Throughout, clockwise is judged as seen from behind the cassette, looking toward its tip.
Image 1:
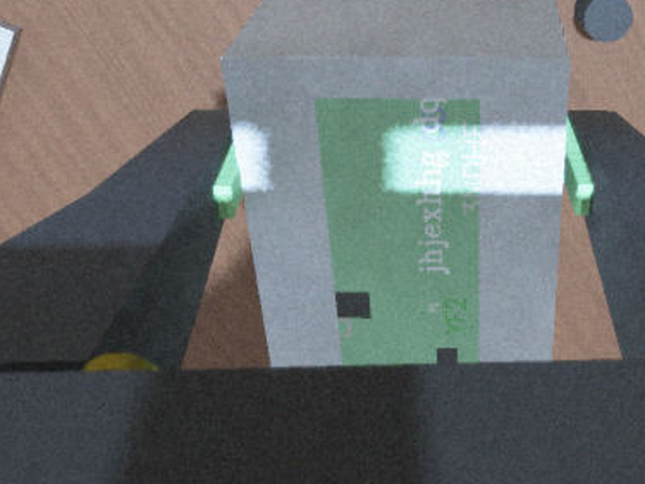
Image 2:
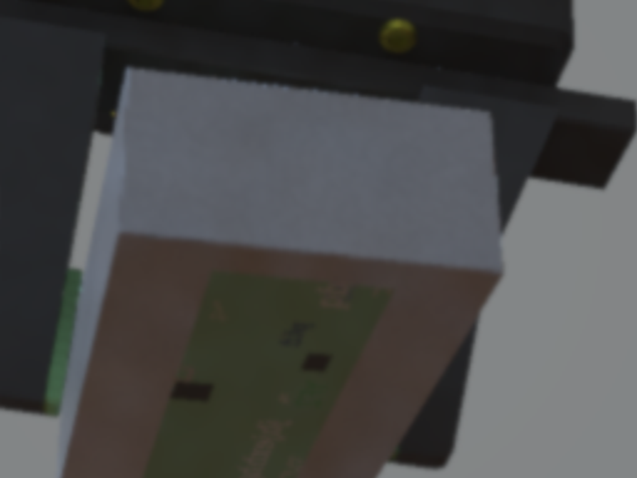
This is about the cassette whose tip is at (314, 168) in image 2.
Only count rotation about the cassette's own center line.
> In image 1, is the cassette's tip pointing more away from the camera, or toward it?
away
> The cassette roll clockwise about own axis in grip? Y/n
yes
